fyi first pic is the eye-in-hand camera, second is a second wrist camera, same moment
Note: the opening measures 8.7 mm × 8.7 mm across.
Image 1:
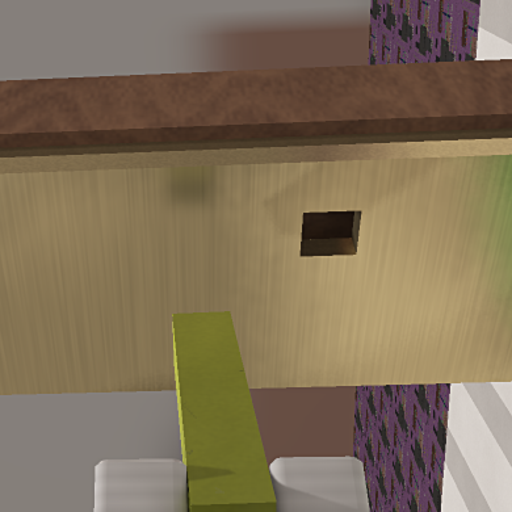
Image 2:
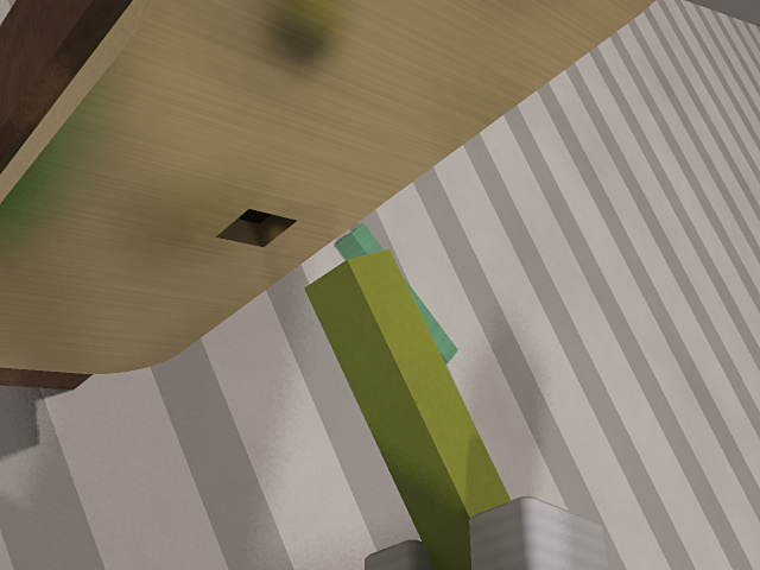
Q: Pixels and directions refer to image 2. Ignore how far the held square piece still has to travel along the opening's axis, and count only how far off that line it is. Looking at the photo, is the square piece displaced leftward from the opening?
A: No
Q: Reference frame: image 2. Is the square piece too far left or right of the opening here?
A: right
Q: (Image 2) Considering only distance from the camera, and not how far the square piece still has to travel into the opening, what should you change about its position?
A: Move it farther from the camera
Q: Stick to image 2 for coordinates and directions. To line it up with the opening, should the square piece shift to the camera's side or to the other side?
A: the other side
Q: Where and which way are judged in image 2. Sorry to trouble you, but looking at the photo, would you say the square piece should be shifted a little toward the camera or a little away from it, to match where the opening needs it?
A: away
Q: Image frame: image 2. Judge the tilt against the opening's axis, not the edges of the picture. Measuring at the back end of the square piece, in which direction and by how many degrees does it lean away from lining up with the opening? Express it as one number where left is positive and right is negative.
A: -14°
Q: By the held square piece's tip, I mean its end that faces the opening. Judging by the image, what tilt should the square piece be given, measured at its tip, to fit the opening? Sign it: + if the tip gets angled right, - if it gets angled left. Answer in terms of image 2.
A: 14°
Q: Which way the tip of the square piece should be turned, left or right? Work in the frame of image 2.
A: It should be turned to the right.
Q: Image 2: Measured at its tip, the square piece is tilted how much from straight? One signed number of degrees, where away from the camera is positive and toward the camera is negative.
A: -15°
